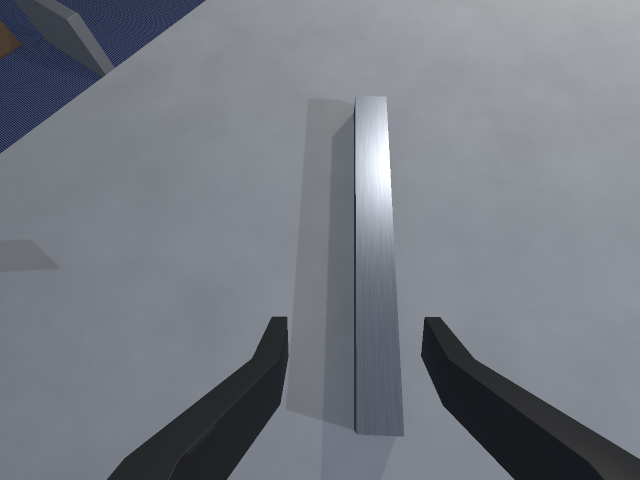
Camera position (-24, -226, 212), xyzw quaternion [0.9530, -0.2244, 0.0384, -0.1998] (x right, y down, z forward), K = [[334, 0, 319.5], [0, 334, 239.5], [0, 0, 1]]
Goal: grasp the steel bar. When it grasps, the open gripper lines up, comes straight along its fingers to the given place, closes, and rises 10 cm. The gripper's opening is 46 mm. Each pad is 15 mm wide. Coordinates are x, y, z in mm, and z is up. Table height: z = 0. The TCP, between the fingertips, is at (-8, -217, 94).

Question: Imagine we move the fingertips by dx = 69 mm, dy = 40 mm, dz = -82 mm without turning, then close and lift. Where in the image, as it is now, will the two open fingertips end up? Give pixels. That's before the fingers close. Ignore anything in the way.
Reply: (373, 247) and (445, 247)

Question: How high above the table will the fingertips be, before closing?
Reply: 12 mm

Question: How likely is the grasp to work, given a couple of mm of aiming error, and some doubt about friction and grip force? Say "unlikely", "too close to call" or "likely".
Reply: unlikely

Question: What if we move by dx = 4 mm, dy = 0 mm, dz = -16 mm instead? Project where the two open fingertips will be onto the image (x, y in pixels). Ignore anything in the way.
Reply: (300, 337) and (419, 337)

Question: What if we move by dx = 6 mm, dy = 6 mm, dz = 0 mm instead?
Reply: (295, 313) and (426, 313)
